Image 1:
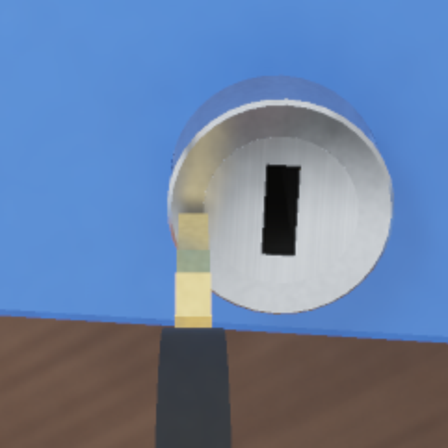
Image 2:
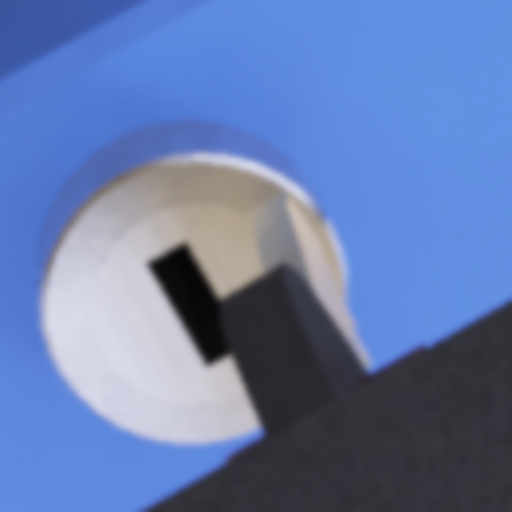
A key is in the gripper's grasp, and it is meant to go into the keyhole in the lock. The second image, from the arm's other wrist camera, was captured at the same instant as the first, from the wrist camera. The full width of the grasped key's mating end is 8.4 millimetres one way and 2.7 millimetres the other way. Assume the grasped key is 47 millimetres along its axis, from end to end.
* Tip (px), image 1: (193,226)
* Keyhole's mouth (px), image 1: (280,210)
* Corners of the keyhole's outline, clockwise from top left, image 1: (266,163), (300,165), (294,256), (260,254)
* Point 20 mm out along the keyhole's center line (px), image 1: (297,332)
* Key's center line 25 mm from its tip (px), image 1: (193,416)
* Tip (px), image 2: (293,238)
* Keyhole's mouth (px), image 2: (196,304)
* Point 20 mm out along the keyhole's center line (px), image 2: (233,439)
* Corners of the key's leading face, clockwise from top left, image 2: (267,233), (301,213), (320,244), (286,264)
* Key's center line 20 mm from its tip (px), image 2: (330,357)
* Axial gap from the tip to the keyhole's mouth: 1.4 mm
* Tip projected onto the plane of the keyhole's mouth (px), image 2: (290,231)
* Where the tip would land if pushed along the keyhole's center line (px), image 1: (193,219)
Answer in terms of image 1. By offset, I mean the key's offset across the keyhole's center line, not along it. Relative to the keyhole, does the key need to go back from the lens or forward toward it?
Forward toward the lens, 0.7 mm.
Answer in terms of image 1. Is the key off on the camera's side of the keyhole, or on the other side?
the other side
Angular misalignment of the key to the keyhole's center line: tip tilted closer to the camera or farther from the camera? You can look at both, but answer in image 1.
Closer
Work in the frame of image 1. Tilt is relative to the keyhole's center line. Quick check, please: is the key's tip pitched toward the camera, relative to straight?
Yes
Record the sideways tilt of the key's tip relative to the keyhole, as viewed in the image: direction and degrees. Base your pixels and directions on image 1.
Left, 2°
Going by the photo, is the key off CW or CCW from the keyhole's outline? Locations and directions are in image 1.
It's off 3° CCW.
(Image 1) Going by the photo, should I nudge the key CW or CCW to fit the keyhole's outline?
Nudge it 3° CW.
